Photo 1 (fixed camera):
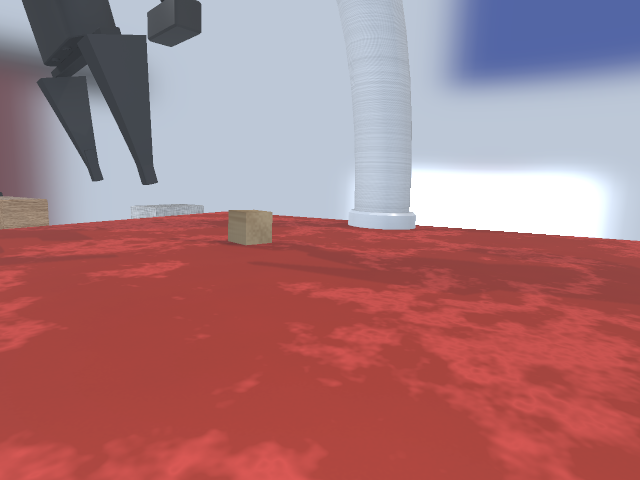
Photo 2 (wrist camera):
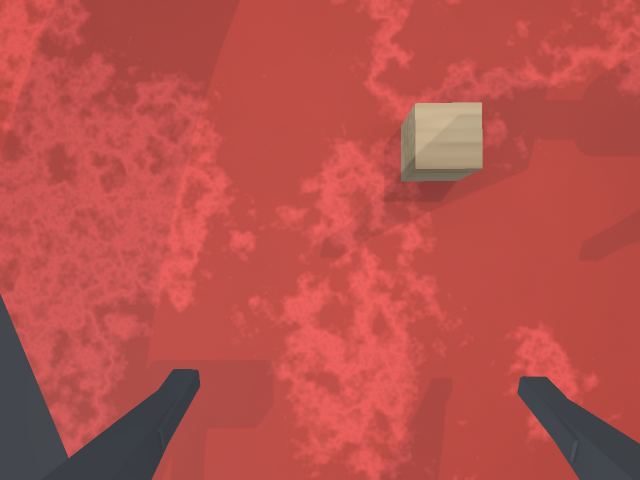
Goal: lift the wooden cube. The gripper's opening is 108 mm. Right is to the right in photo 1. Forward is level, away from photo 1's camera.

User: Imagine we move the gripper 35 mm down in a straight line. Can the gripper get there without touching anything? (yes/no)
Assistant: yes
